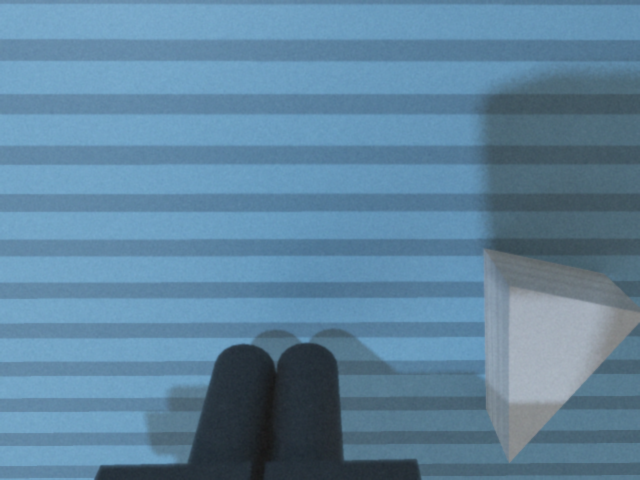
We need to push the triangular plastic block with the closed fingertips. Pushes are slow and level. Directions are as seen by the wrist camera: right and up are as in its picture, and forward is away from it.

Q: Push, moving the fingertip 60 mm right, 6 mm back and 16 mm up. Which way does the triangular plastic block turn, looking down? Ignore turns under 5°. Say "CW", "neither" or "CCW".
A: CW

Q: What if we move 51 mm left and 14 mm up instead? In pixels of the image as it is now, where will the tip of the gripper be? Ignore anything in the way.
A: (51, 312)
